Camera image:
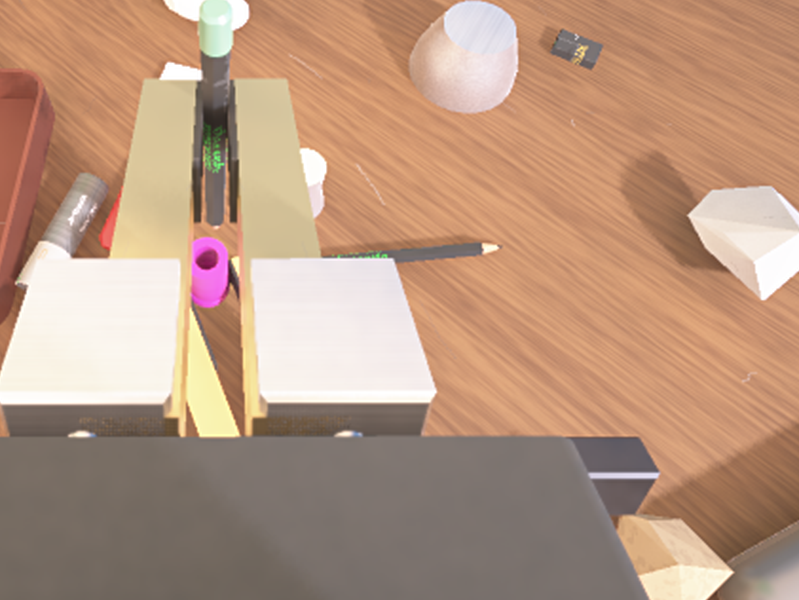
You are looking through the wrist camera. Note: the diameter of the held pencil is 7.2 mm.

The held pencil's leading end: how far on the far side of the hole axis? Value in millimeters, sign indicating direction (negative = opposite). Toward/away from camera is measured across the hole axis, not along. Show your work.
Leading end at x=215, y=228, hole at x=206, y=258
Gap along the axis ≈ 12.6 mm
Pushed straight in, it lands at x=215, y=239
Its miss has a component of 18.7 px farther from the camera
Scale that way ≈ 2.48 px/mm
Offset = 18.7 / 2.48 = 7.5 mm
So: +7.5

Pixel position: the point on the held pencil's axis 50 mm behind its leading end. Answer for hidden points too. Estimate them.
x=215, y=175

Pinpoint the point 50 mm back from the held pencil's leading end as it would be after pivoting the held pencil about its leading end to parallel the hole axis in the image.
x=215, y=173

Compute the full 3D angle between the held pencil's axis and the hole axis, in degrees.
0°
